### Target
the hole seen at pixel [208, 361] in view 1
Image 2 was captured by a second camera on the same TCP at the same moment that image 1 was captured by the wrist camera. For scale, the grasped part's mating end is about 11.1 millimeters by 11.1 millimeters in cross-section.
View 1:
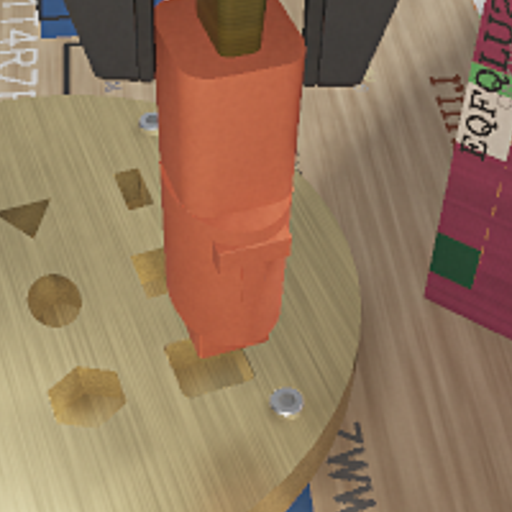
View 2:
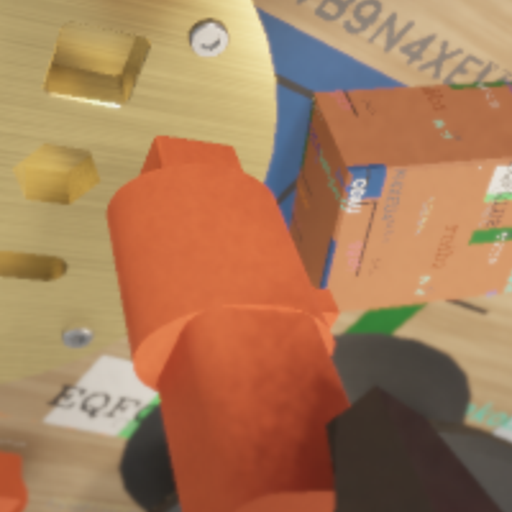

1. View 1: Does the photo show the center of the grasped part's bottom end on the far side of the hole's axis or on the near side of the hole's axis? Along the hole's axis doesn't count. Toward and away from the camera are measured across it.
near side
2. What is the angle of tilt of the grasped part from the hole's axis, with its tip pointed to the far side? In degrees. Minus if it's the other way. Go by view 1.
1.2
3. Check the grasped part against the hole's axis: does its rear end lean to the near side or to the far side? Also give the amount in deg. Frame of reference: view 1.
near side, 1.2 degrees
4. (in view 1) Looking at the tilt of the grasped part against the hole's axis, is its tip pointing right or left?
left
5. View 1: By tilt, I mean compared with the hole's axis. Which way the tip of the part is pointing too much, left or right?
It points too much to the left.
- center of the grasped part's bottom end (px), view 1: x=222, y=324
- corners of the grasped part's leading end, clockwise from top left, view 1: x=178, y=307, x=243, y=291, x=267, y=341, x=200, y=359
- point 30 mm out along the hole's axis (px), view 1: x=197, y=229
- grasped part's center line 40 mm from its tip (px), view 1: x=227, y=87
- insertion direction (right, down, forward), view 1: [0.02, 0.52, 0.86]
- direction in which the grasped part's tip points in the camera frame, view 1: [-0.04, 0.50, 0.86]
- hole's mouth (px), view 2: x=96, y=66
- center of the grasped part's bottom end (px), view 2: x=181, y=171
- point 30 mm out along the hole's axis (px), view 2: x=114, y=219
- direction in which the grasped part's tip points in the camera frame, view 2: [-0.22, -0.57, 0.79]
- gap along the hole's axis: 20 mm
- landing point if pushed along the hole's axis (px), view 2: x=161, y=79
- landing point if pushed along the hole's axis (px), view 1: x=227, y=403
